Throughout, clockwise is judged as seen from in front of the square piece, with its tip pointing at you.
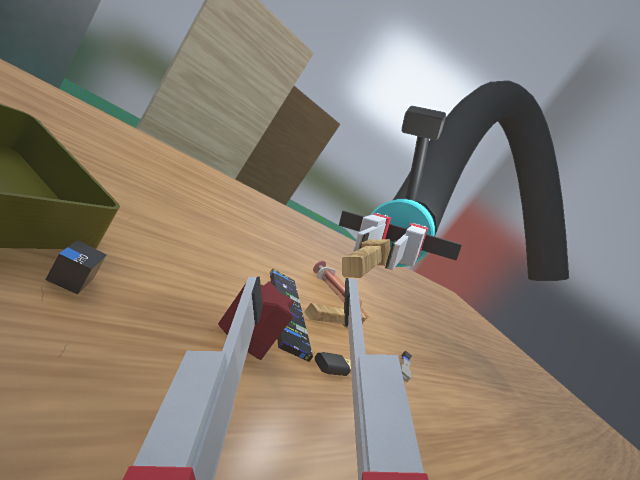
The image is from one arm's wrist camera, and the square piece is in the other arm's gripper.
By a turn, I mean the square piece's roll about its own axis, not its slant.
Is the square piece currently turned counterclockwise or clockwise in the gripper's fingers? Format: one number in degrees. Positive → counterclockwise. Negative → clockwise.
17
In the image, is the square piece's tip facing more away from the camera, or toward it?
Toward
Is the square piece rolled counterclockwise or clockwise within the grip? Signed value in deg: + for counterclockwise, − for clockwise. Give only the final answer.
17
